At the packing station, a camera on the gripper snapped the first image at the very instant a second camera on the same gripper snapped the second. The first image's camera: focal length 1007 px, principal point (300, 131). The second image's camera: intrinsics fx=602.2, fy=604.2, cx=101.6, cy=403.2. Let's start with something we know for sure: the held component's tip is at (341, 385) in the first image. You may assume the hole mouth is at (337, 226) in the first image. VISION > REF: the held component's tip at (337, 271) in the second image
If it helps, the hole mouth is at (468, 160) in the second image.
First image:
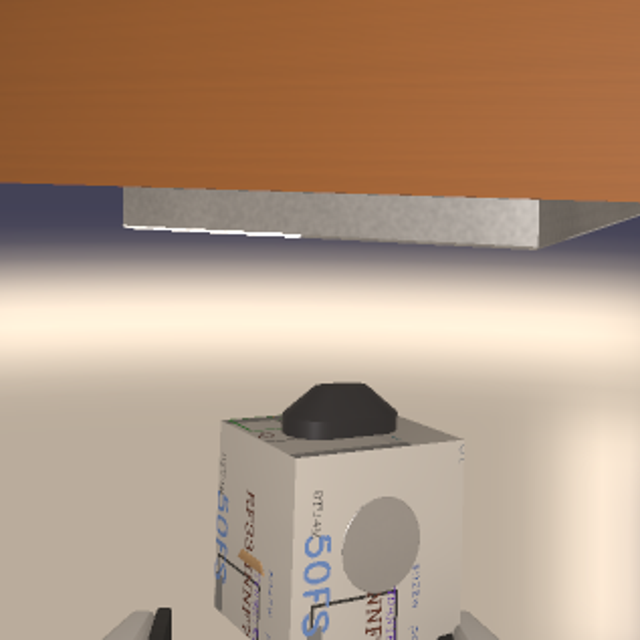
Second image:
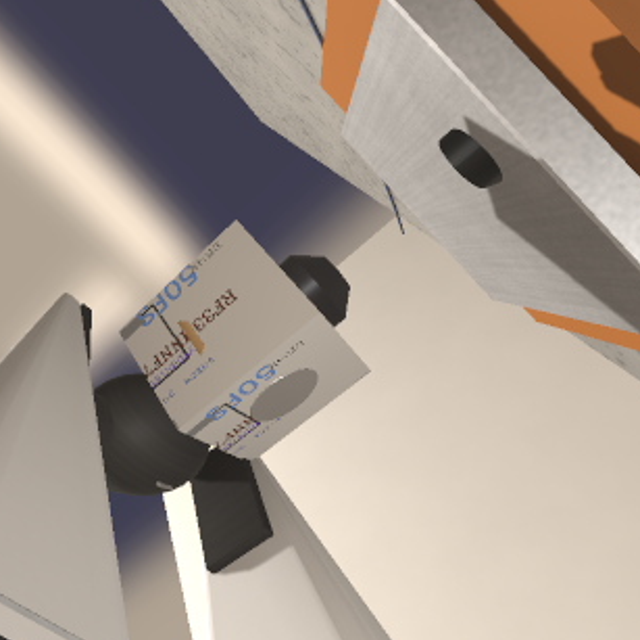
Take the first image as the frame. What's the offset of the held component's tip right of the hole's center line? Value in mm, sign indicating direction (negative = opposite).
0.8

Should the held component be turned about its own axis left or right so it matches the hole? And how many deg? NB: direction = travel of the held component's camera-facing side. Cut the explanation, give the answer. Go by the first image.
Right, 34 degrees

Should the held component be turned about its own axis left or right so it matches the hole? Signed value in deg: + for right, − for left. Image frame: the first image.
34

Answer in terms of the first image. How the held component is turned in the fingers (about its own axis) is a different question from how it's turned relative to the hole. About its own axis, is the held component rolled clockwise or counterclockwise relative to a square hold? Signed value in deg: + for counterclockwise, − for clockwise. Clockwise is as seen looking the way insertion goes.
-29

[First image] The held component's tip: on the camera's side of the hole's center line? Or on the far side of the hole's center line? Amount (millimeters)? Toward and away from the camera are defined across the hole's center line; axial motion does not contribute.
Far side, 1.4 mm

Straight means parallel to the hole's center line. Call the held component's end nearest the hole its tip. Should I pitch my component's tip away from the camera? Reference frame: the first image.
No.

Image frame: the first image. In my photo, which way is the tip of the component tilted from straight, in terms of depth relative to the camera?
Away from the camera

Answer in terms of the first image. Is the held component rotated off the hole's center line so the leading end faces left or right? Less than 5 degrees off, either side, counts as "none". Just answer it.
none
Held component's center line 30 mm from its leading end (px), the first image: (334, 595)
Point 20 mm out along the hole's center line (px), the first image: (335, 364)
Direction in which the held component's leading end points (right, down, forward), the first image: [0.03, -1.00, 0.06]
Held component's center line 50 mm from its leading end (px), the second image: (123, 453)
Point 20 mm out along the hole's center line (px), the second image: (354, 256)
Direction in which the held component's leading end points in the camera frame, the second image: [0.70, -0.63, -0.34]
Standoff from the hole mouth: 23.4 mm
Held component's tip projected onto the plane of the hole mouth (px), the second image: (466, 162)
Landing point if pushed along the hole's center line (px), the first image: (343, 226)

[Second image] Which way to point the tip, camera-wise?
Toward the camera.

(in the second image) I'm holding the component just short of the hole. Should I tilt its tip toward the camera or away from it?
Toward the camera.
